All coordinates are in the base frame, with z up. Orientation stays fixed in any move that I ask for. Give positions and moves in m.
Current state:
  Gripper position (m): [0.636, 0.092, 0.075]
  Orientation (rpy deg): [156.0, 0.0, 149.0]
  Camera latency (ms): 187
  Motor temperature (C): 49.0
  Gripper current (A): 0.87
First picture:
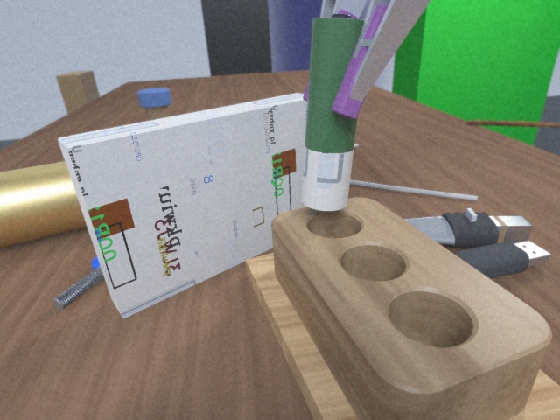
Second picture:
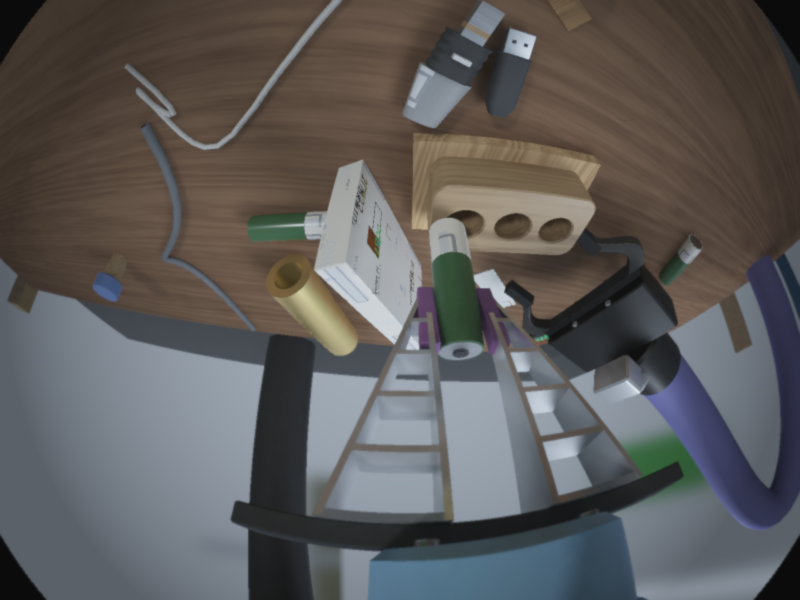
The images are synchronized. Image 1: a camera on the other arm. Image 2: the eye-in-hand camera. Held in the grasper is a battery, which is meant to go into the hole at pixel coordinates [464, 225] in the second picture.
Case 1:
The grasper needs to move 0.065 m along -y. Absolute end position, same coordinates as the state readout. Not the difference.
[0.636, 0.027, 0.075]
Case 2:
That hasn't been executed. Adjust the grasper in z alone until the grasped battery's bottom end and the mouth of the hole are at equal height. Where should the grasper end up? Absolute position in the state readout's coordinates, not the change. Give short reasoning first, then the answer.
Now at [0.636, 0.092, 0.075]
Move by [0.000, 0.000, -0.005]
x: 0.636 + 0.000 = 0.636
y: 0.092 + 0.000 = 0.092
z: 0.075 - 0.005 = 0.070
=> [0.636, 0.092, 0.070]
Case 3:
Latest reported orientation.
[156.0, 0.0, 149.0]
